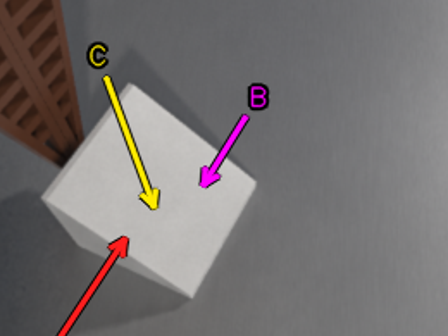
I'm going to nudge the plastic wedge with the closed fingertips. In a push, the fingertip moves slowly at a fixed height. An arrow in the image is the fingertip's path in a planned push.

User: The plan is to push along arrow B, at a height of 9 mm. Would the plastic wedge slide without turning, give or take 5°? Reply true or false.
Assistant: false
